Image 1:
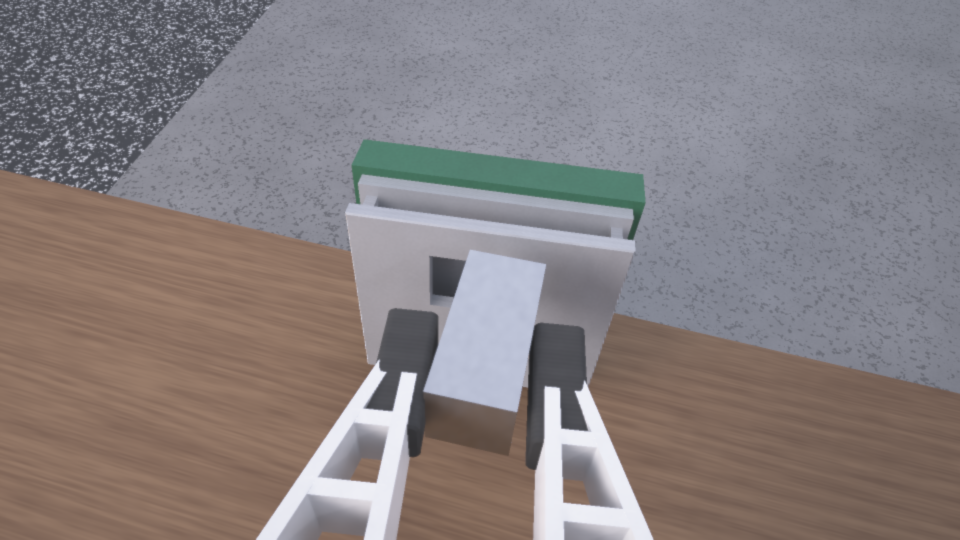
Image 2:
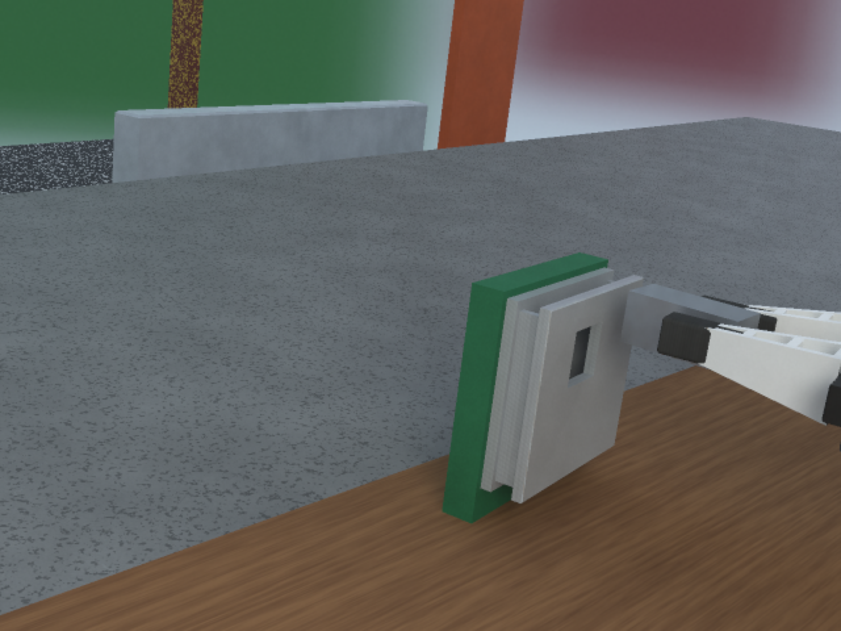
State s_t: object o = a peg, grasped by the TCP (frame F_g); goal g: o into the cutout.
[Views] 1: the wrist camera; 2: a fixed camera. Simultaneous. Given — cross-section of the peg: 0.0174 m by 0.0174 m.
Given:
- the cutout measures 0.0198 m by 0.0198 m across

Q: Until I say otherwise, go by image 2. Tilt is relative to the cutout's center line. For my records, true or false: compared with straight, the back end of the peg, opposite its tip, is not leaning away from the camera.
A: True
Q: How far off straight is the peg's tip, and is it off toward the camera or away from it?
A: 4°, away from the camera
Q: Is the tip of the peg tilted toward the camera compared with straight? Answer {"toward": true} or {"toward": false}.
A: {"toward": false}
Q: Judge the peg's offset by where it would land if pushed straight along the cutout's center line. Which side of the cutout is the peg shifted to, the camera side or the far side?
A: The far side, 5.3 mm.
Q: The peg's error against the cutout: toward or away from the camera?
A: Away
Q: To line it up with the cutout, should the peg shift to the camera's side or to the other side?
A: the camera's side
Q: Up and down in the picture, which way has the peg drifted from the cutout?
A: Up
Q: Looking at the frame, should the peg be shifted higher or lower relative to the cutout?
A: Lower
